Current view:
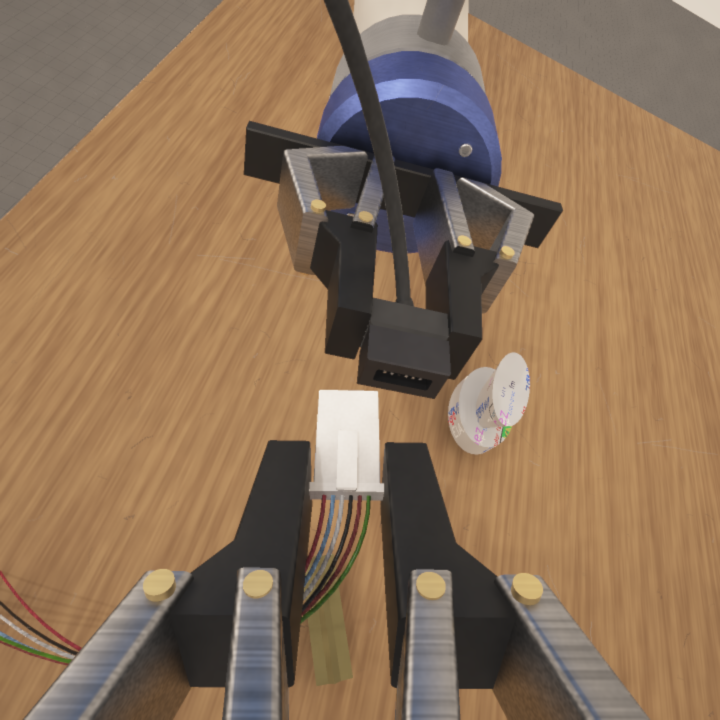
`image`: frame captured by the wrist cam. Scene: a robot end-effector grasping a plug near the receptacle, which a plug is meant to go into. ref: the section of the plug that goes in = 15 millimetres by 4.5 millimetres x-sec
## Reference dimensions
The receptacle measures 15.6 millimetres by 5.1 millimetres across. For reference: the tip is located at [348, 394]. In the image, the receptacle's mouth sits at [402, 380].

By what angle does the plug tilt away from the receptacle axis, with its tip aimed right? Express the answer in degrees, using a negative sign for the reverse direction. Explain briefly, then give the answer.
Tip at [348, 394]
20 mm back along its center line: [347, 466]
If it were straight, that would be at [341, 465]
The difference has a component of 5.7 px right
At about 4.29 px/mm, that's 5.7 / 4.29 = 1.3 mm
Its rear end leans asin(1.3 / 20) = 4° that way, so its tip points left
=> -4

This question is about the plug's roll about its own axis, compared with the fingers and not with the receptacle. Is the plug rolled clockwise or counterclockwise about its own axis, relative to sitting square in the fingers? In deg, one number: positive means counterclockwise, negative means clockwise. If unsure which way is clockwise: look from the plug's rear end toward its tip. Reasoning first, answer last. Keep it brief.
Across its tip, its midline runs from [319, 394] to [377, 395]
Square in the fingers, that would run from [319, 394] to [377, 395]
So it's rolled about 0°
=> 0

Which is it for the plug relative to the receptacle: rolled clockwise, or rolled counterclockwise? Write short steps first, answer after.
Across its tip, its midline runs from [319, 394] to [377, 395]
Matched to the receptacle, that would run from [319, 390] to [376, 398]
So it's rolled about 12° counterclockwise
=> Counterclockwise

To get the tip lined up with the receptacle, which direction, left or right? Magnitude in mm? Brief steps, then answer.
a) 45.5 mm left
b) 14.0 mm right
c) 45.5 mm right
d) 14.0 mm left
Tip at [348, 394], receptacle at [402, 380]
Gap along the axis ≈ 7.1 mm
Pushed straight in, it lands at [350, 372]
Its miss has a component of 52.1 px left
Scale that way ≈ 3.73 px/mm
Offset = 52.1 / 3.73 = 14.0 mm
=> b

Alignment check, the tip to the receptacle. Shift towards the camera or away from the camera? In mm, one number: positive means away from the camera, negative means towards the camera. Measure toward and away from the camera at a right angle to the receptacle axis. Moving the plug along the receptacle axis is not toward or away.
+1.9

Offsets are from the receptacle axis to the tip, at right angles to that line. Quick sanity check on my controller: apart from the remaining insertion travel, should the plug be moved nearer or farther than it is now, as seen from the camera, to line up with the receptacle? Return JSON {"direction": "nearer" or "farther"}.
{"direction": "farther"}

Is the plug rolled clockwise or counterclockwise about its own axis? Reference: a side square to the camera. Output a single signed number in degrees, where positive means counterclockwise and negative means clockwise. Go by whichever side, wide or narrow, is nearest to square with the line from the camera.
0

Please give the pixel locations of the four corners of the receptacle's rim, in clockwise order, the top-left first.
[377, 369], [433, 380], [426, 390], [372, 380]

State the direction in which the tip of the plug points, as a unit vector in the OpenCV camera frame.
[0.00, -0.79, 0.61]

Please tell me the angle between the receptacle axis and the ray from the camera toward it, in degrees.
54

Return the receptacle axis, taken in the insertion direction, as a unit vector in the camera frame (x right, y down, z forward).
[0.07, -0.78, 0.62]

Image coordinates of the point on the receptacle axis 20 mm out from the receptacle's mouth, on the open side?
[401, 446]

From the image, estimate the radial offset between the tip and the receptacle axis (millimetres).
14.1

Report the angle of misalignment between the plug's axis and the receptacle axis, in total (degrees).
4
